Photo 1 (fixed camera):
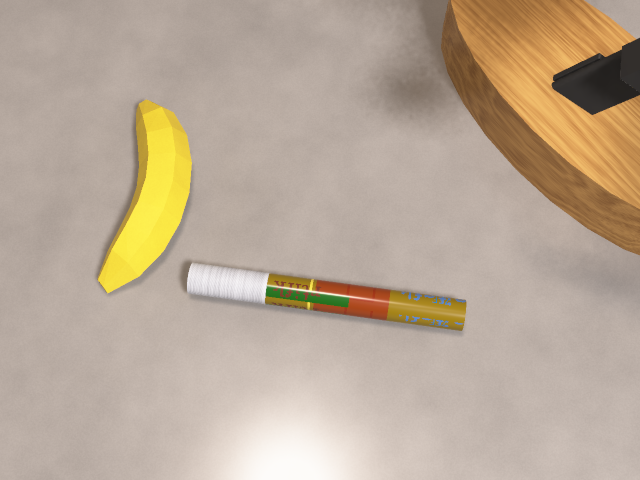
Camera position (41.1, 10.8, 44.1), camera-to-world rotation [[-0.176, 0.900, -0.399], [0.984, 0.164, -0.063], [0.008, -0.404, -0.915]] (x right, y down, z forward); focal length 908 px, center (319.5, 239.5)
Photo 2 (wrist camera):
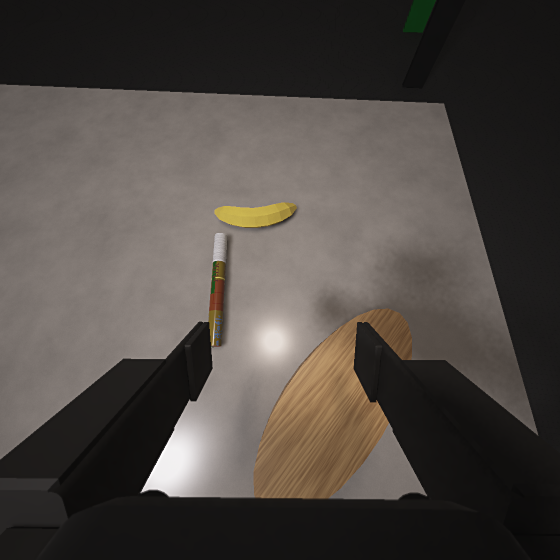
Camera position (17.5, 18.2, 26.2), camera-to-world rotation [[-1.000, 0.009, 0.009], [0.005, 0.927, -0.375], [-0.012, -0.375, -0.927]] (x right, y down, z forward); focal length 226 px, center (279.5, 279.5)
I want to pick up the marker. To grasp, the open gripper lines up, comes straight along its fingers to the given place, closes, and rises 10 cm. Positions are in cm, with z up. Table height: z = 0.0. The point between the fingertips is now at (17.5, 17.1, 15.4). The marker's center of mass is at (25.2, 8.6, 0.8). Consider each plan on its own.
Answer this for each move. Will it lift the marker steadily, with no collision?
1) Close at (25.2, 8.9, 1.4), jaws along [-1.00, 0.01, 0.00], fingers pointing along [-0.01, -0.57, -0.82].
Yes.
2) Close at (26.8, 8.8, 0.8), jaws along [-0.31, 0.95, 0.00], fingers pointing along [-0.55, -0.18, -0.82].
No.
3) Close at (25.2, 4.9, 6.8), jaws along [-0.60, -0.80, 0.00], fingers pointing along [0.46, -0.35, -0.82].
No.
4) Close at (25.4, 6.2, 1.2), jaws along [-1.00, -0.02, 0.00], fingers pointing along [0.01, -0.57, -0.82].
Yes.
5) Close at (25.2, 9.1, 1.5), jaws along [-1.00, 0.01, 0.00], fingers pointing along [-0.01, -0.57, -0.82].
Yes.
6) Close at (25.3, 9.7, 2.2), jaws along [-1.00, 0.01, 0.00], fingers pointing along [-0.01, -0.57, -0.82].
No.
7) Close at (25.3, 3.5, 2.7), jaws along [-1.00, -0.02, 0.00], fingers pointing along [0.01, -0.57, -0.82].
No.
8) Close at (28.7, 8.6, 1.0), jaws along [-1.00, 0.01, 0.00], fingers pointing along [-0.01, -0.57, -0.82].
No.
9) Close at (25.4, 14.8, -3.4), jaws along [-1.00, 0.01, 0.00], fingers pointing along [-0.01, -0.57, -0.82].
No.
